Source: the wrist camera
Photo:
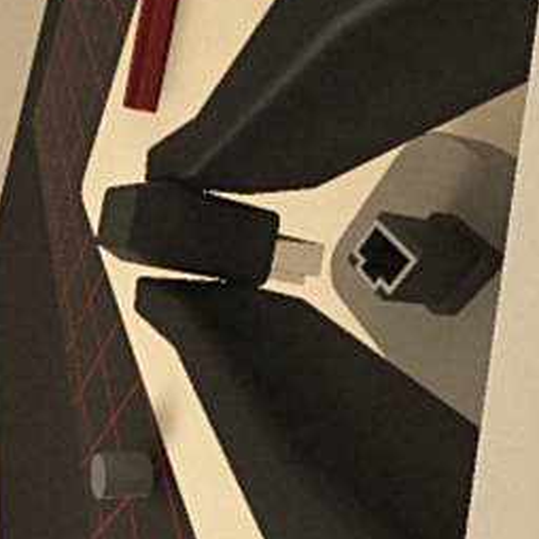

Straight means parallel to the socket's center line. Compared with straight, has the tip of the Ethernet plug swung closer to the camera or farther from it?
farther
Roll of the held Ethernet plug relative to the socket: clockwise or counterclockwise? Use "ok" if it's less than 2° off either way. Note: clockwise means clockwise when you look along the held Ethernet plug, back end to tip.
counterclockwise
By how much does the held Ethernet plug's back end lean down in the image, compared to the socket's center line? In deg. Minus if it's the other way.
-4
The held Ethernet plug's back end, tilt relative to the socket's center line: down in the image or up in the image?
up
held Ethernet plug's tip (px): (299, 258)
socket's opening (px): (382, 255)
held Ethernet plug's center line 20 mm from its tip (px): (229, 242)
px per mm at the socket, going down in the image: 4.6
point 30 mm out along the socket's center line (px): (267, 240)
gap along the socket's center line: 20 mm
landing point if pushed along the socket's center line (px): (374, 267)
